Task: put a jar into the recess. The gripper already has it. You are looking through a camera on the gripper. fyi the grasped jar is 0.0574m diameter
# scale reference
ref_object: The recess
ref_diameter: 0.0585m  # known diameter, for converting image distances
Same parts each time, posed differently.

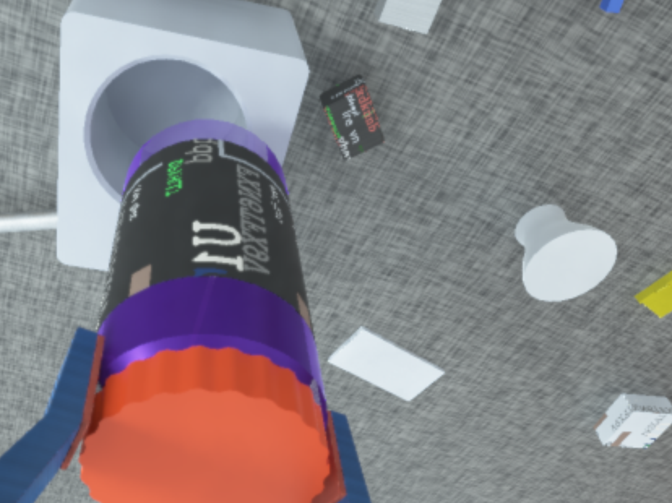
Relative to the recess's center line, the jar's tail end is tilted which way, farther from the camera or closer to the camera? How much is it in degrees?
0 degrees
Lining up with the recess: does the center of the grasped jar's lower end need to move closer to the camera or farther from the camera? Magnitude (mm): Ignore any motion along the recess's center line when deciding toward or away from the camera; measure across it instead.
8.6 mm closer
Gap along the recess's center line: 20.6 mm

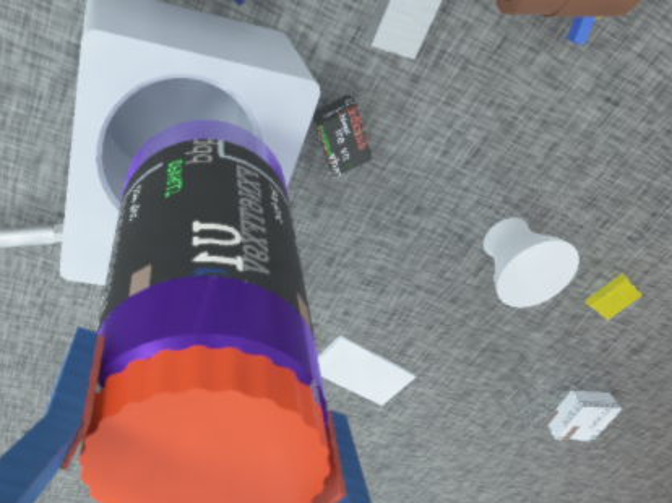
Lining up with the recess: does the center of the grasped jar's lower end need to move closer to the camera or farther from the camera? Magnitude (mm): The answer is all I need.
5.4 mm closer
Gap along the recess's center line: 19.7 mm

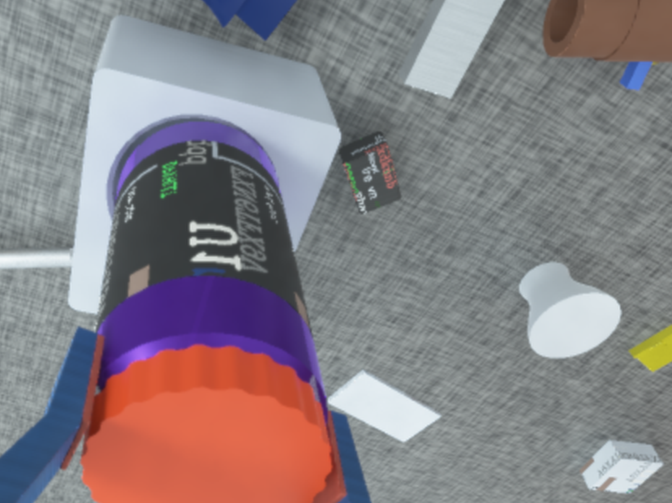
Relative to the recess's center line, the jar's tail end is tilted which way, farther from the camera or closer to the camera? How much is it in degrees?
0 degrees
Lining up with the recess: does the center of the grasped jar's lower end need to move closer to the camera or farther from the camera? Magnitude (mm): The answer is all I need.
1.8 mm farther
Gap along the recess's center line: 2.0 mm

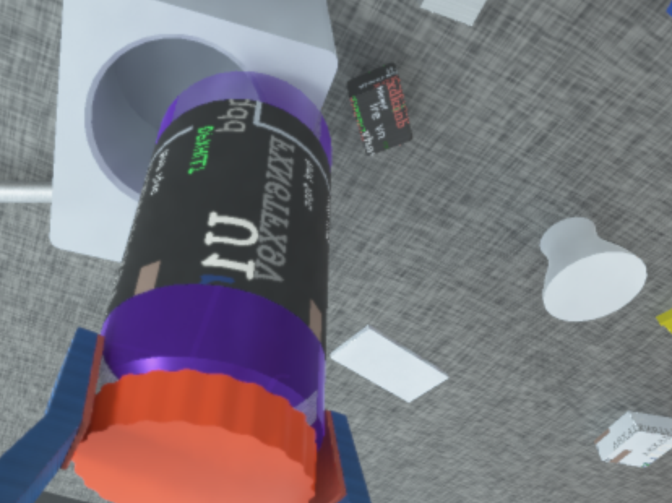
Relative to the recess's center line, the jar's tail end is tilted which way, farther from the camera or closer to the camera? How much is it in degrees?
7 degrees farther
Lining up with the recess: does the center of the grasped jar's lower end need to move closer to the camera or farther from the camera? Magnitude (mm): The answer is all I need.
1.0 mm closer
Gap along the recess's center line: 5.1 mm

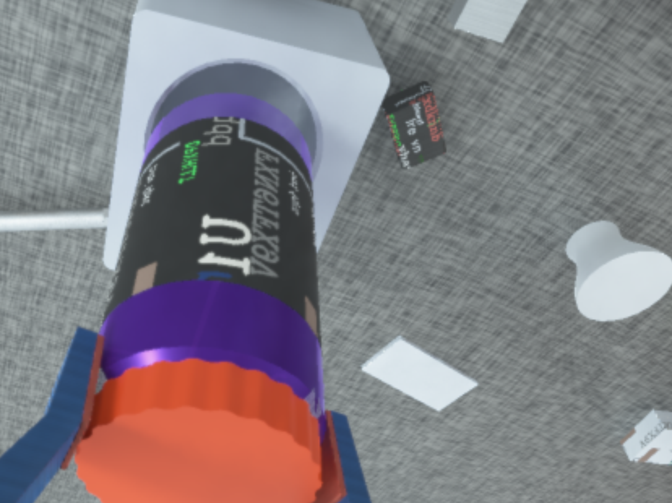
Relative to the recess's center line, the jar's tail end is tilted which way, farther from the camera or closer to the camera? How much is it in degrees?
4 degrees farther
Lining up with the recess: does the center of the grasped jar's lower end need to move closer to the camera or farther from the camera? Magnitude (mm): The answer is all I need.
2.7 mm closer
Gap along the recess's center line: 8.5 mm

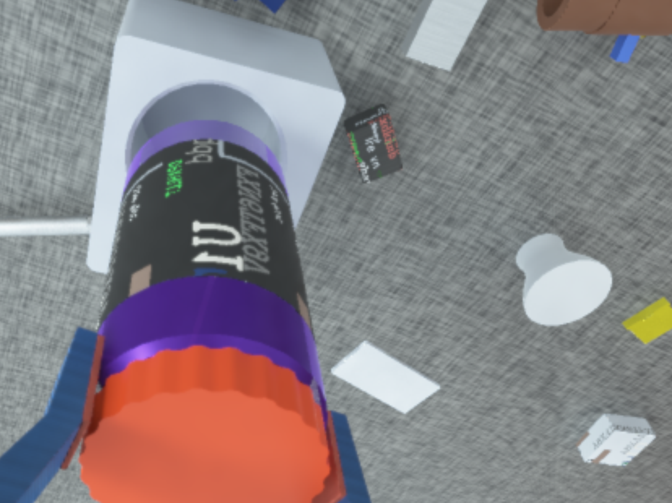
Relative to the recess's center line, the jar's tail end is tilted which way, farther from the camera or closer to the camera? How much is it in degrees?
0 degrees
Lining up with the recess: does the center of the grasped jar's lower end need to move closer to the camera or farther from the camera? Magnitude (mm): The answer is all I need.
0.1 mm farther
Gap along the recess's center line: 25.9 mm

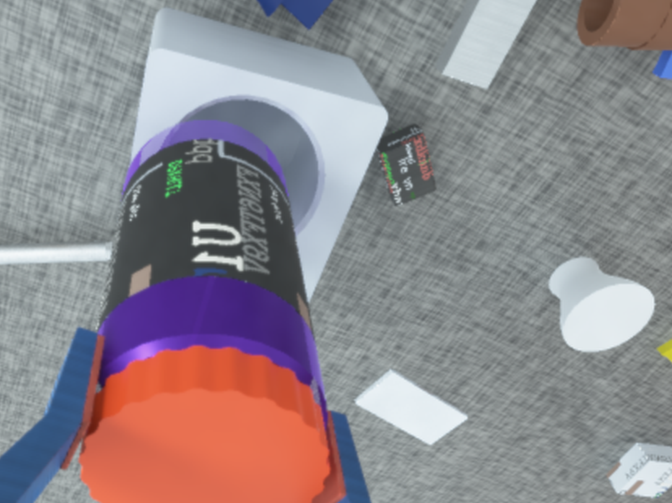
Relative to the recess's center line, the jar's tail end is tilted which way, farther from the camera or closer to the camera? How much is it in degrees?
3 degrees farther
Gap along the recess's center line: 8.3 mm

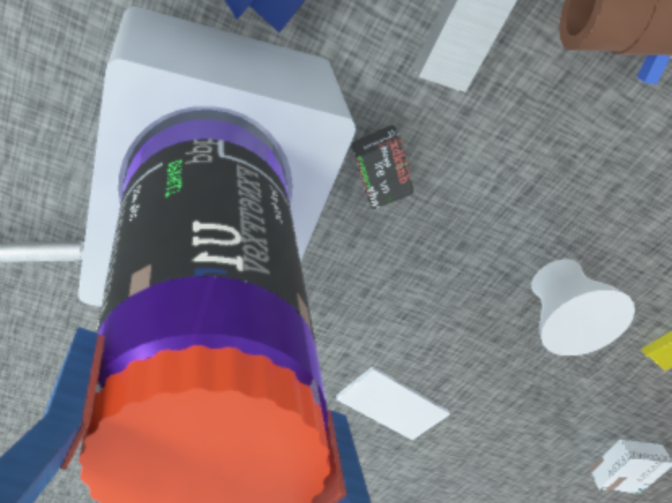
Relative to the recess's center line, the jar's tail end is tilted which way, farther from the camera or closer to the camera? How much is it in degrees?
0 degrees
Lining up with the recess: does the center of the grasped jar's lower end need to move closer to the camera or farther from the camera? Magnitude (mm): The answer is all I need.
0.0 mm
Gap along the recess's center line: 2.6 mm
